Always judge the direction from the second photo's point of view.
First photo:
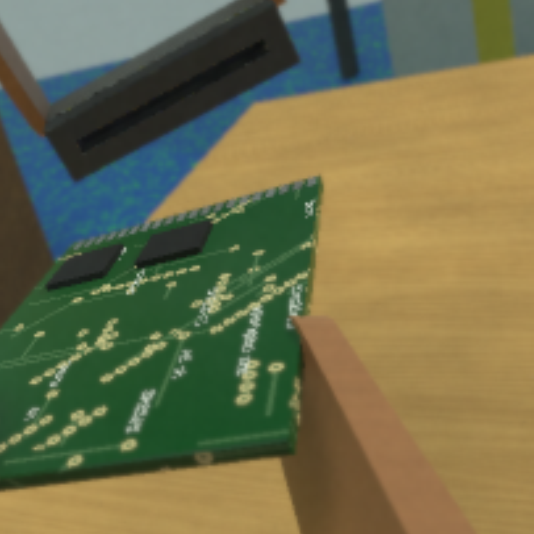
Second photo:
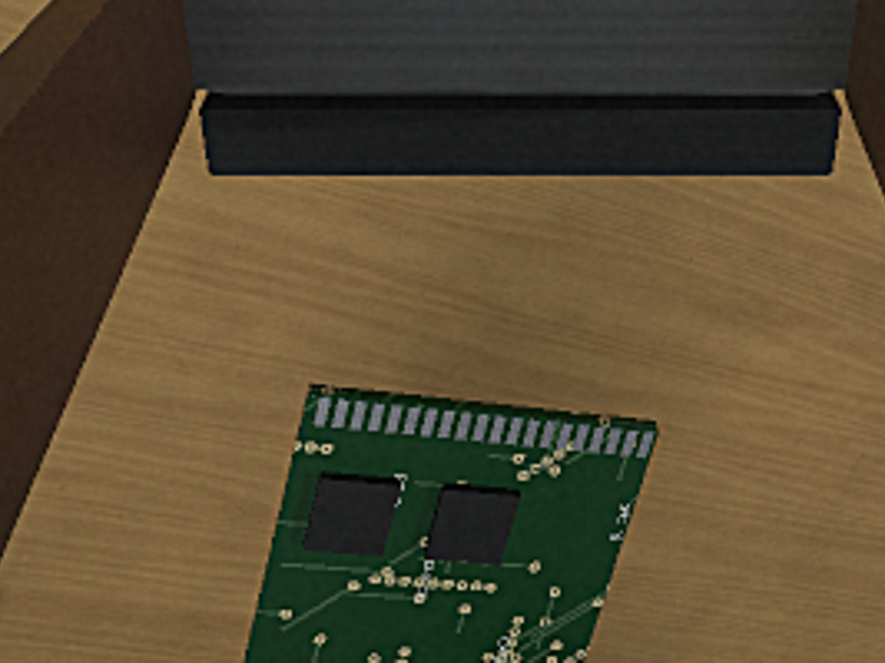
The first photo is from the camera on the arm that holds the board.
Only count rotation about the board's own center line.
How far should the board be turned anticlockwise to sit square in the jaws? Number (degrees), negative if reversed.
22
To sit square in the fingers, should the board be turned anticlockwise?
Yes
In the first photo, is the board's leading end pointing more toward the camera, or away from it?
Away
